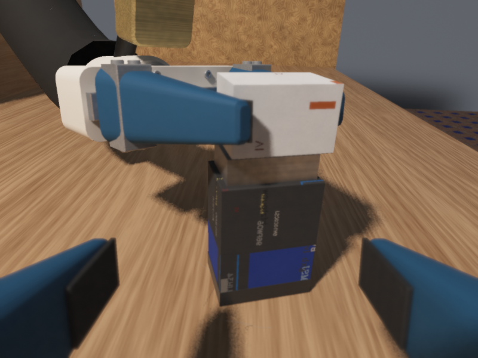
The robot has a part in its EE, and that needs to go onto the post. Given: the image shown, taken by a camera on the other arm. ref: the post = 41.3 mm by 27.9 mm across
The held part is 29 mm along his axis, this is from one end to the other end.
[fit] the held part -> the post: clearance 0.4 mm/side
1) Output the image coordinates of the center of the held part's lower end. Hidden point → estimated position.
(271, 144)
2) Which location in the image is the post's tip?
(265, 146)
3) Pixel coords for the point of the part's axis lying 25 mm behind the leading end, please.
(276, 87)
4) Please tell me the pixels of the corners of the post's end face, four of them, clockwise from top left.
(214, 138), (295, 135), (320, 154), (227, 160)
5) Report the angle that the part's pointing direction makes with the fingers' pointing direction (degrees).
95.7 deg
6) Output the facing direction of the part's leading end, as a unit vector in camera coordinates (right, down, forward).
[-0.03, 0.91, 0.42]
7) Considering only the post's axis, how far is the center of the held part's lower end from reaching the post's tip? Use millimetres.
1.3 mm
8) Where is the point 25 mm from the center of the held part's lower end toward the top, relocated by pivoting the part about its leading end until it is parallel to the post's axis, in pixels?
(276, 87)
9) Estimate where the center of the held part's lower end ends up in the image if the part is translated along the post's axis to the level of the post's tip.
(271, 146)
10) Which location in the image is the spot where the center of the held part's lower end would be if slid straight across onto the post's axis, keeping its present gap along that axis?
(265, 143)
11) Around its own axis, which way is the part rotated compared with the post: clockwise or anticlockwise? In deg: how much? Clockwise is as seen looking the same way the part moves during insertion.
0.0 deg
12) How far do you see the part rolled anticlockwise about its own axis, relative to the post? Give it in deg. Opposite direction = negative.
0.0
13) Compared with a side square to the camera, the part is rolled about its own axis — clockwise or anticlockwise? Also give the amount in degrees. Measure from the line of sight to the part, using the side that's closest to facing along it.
Anticlockwise, 20.7 deg
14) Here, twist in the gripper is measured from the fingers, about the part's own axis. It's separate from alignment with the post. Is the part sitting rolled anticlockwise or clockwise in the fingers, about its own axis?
Clockwise
